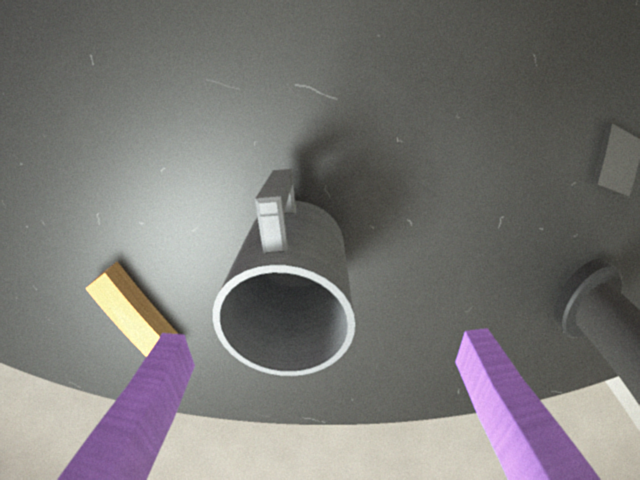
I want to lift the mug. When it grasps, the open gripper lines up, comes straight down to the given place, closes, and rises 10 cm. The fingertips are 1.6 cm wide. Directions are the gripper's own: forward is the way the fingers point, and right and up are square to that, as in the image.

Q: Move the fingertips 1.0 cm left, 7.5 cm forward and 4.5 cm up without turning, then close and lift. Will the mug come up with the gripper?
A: No.

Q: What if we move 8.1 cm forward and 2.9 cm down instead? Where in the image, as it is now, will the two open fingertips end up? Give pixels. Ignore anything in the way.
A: (245, 293) and (403, 291)

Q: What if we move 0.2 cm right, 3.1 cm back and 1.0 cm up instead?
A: (155, 402) and (509, 395)

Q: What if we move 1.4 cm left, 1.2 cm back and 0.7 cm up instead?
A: (136, 356) and (437, 361)

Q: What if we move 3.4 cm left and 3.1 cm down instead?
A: (139, 394) and (359, 408)
